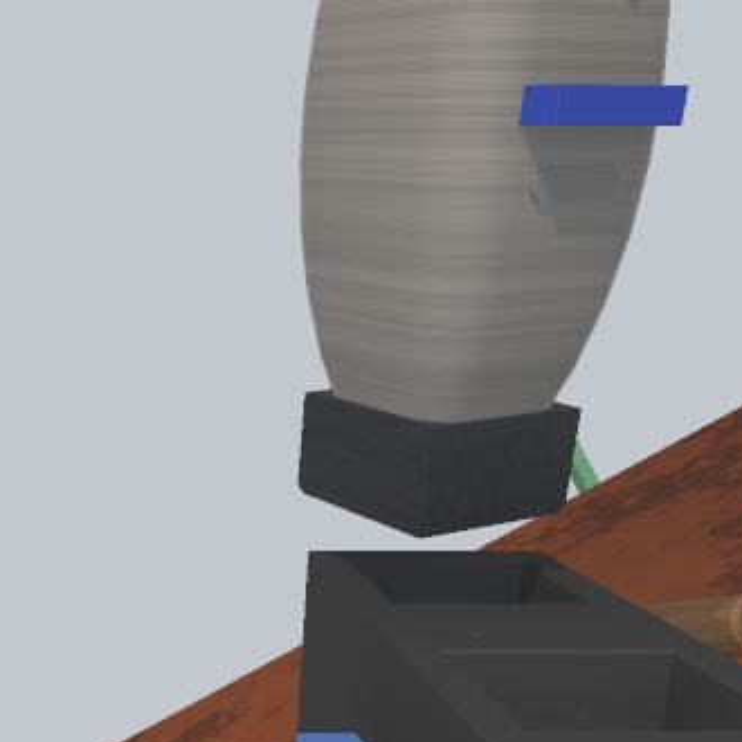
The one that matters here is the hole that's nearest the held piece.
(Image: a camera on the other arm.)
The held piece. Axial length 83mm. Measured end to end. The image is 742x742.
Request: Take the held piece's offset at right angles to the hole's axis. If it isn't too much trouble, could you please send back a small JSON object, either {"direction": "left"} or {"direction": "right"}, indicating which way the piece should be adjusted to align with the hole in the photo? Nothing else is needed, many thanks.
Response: {"direction": "right"}
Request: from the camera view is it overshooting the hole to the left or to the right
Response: to the left
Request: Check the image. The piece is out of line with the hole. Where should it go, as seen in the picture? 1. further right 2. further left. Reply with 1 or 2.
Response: 1
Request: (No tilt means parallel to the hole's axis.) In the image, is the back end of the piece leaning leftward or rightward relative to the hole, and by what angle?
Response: Rightward, 2°
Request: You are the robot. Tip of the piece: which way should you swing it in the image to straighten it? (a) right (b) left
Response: a
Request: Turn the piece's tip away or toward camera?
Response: toward
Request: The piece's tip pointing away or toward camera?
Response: away
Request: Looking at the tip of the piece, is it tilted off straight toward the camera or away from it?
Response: Away
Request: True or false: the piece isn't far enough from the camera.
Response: False
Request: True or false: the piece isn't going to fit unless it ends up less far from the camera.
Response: True
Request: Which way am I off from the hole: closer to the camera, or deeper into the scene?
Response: Deeper into the scene.
